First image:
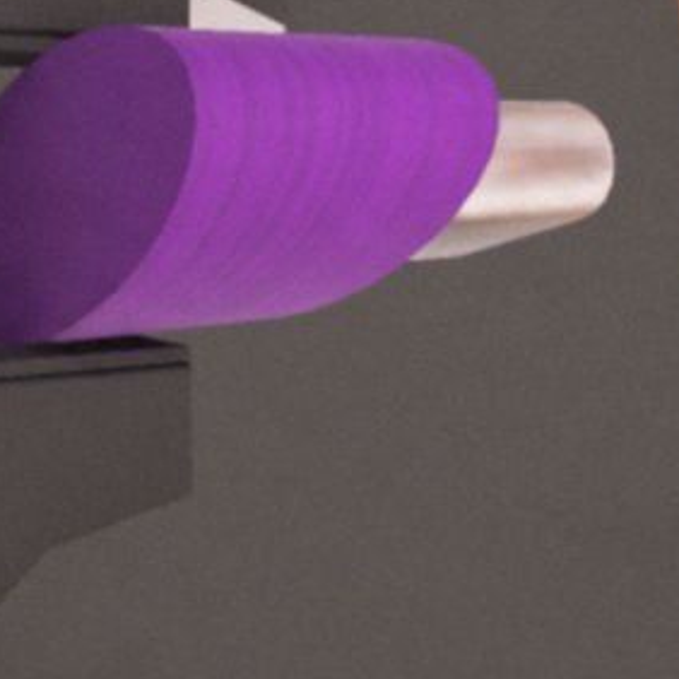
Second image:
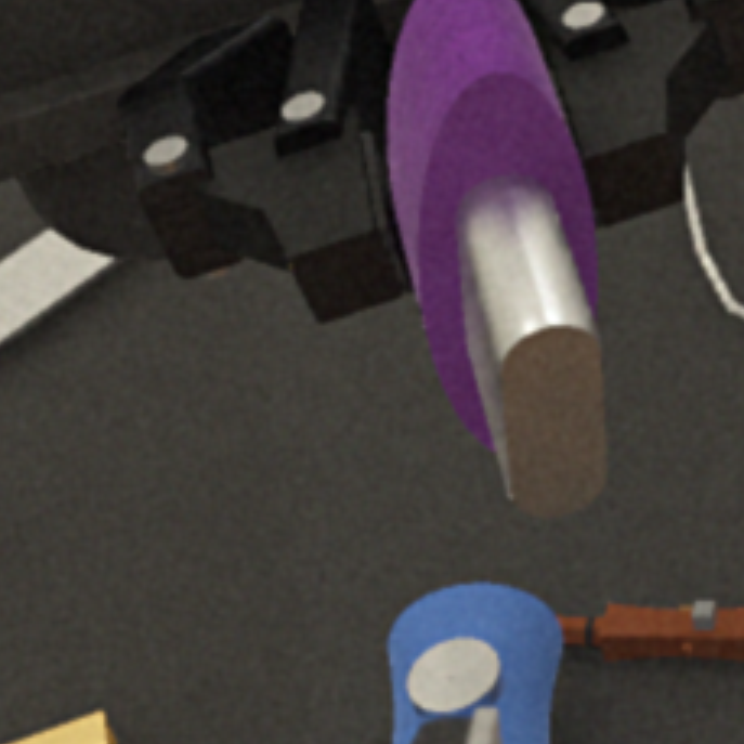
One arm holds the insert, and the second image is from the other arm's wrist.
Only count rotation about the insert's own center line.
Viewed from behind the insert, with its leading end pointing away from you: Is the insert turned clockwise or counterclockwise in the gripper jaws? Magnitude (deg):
12 deg counterclockwise

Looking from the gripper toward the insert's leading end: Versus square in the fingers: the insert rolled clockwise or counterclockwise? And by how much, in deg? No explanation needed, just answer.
12 deg counterclockwise

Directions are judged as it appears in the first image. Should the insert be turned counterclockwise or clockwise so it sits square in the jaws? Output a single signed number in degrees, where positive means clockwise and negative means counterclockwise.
12
